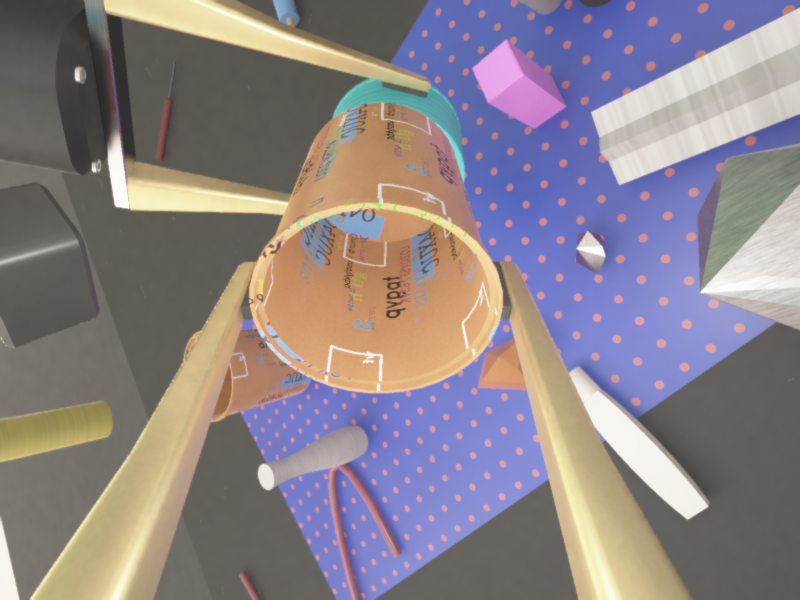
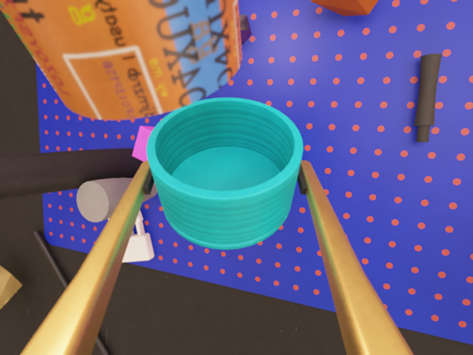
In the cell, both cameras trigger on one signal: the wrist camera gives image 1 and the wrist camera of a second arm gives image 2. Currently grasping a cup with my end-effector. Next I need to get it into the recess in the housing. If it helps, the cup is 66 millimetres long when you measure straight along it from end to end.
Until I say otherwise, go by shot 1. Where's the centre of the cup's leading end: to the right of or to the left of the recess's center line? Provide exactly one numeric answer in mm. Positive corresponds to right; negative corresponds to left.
-4

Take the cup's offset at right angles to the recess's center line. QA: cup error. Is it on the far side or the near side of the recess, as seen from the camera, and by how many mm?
Near side, 20 mm

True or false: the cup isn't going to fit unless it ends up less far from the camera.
False

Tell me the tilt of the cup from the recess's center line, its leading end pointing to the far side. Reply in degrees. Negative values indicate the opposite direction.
6.5

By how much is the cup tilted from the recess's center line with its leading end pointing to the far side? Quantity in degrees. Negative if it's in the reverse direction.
6.5

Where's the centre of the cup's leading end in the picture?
[382, 179]

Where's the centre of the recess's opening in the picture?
[392, 179]

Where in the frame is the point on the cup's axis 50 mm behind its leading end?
[378, 271]

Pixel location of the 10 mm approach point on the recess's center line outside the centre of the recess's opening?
[391, 193]

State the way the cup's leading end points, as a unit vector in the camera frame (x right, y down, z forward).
[-0.01, -0.65, 0.76]

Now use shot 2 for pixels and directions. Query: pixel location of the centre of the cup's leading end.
[153, 67]

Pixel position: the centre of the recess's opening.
[225, 138]

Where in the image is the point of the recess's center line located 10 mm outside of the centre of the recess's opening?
[224, 116]

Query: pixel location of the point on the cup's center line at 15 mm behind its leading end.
[133, 8]

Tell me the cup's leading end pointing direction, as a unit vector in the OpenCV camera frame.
[0.12, 0.69, 0.72]

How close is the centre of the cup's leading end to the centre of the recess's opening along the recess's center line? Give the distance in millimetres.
31 mm

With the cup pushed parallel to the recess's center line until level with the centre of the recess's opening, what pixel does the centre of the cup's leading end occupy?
[171, 151]

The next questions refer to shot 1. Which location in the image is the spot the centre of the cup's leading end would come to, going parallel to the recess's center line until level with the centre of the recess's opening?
[387, 132]
